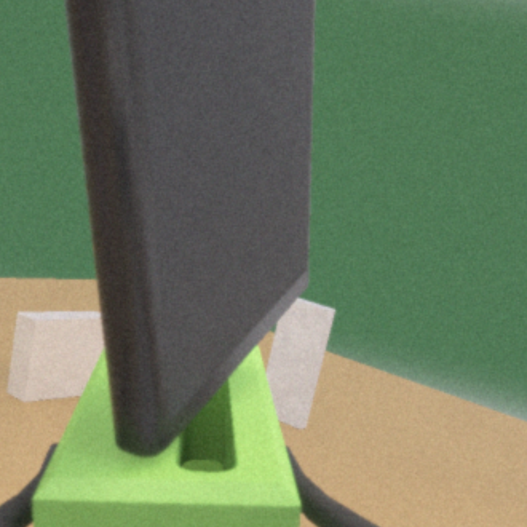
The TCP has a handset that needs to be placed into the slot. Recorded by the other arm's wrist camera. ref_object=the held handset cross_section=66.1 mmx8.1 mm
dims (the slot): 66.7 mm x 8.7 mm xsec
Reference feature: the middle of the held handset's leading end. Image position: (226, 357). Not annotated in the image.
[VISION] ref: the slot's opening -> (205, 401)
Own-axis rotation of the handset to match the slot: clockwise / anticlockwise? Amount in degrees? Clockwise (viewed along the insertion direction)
25 degrees anticlockwise

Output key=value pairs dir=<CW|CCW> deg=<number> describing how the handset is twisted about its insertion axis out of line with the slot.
dir=CW deg=25

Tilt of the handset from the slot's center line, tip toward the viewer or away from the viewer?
Away

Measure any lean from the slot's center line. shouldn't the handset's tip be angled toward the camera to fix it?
yes

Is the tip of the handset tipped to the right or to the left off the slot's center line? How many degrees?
4 degrees right

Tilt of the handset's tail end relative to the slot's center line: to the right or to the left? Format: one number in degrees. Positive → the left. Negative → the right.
4

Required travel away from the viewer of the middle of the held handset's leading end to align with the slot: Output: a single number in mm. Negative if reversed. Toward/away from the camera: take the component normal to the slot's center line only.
2.5
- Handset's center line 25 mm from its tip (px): (222, 212)
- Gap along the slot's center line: 8.6 mm
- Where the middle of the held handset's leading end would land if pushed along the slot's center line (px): (225, 406)
